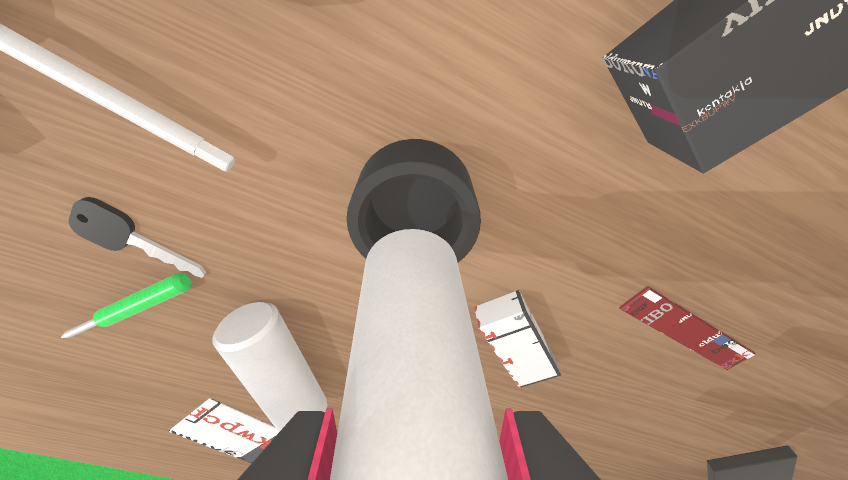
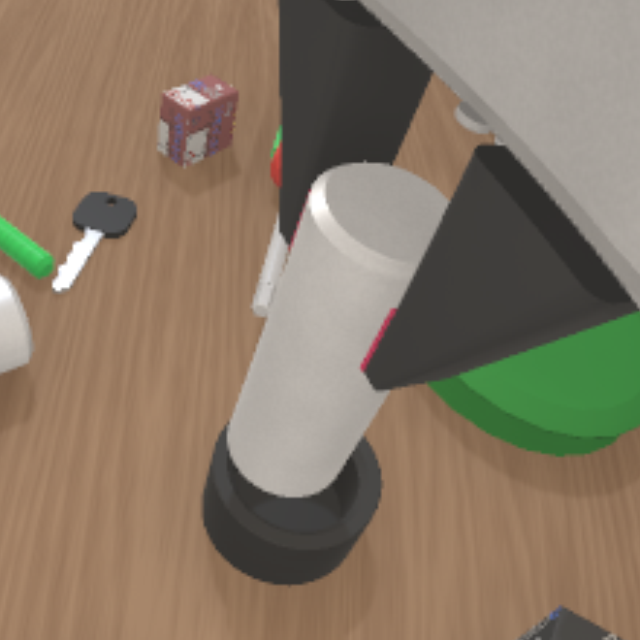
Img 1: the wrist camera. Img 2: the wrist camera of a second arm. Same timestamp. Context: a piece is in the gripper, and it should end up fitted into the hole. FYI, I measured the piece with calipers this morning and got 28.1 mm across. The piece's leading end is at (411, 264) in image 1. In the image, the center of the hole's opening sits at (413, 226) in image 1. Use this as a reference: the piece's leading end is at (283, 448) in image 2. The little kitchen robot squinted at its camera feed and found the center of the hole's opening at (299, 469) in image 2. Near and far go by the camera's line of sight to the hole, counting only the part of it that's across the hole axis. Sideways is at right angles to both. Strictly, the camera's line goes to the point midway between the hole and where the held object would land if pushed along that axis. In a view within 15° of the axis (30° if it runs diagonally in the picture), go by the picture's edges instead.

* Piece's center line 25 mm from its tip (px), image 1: (413, 325)
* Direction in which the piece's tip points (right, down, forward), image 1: [-0.04, -0.52, 0.85]
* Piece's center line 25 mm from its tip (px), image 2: (313, 387)
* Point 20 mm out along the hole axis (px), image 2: (318, 424)
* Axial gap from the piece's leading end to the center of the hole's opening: 11.9 mm
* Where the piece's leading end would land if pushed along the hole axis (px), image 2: (274, 473)
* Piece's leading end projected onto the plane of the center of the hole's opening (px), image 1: (412, 243)
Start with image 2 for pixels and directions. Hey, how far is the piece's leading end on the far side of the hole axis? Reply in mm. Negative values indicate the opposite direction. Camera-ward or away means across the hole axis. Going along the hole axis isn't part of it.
-4.1
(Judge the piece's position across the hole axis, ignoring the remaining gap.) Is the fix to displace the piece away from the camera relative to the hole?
Yes
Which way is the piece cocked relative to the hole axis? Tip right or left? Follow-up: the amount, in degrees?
Left, 3°
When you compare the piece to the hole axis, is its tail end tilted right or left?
Right
